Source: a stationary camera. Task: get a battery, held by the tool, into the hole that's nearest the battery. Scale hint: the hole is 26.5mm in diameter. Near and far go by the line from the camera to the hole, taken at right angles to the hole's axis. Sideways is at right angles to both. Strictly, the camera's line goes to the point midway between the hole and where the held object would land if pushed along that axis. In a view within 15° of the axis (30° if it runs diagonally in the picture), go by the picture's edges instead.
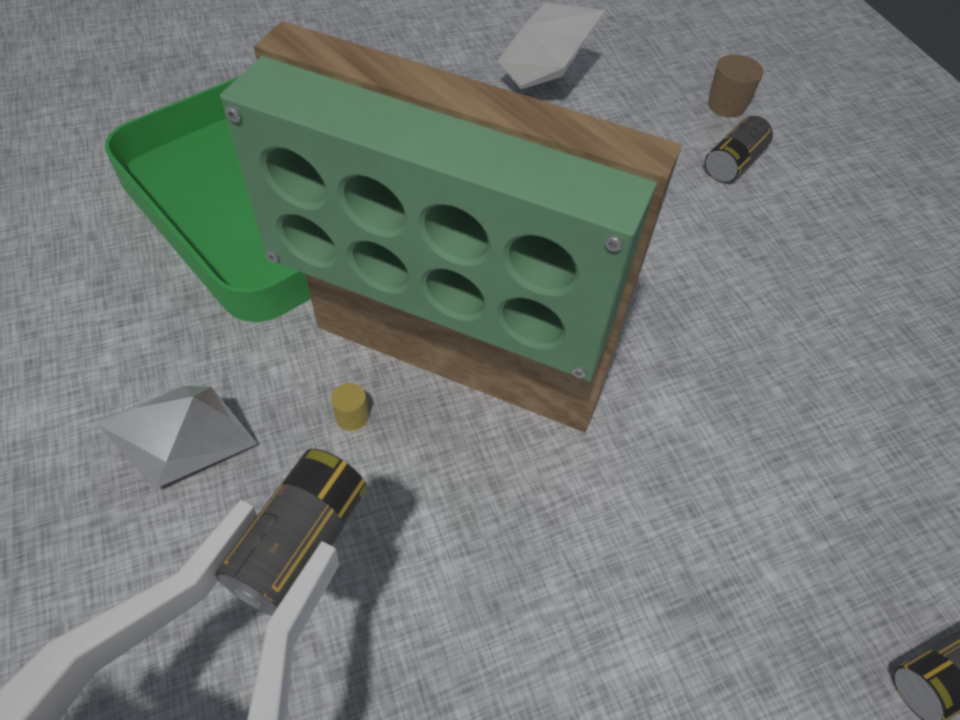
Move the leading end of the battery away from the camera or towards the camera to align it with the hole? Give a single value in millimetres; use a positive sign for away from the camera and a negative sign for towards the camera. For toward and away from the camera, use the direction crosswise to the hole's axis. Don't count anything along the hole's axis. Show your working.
Tip at (336, 471), hole at (453, 295)
Gap along the axis ≈ 89.8 mm
Pushed straight in, it lands at (444, 294)
Its miss has a component of 3.5 px away from the camera
Scale that way ≈ 1.4 px/mm
Offset = 3.5 / 1.4 = 2.5 mm
Answer: -2.5
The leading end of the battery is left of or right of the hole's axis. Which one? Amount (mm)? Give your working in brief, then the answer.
Tip at (336, 471), hole at (453, 295)
Gap along the axis ≈ 89.8 mm
Pushed straight in, it lands at (444, 294)
Its miss has a component of 7.4 px left
Scale that way ≈ 2.41 px/mm
Offset = 7.4 / 2.41 = 3.1 mm
Answer: Left, 3.1 mm
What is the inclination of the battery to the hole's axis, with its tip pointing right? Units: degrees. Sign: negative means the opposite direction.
3
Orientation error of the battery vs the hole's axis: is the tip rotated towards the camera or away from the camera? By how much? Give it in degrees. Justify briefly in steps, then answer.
If it were straight, the battery would be seen about 70° from end-on
It's seen about 69° from end-on
Its rear end leans 70 - 69 = 1° towards the camera, so its tip points away from the camera
Answer: Away, 1°
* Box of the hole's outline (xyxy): [424, 271, 482, 317]
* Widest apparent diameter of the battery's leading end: 74 px
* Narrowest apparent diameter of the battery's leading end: 28 px
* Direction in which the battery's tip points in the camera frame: [0.43, -0.70, 0.56]
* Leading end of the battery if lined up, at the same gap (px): (345, 473)
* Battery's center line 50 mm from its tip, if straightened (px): (256, 601)
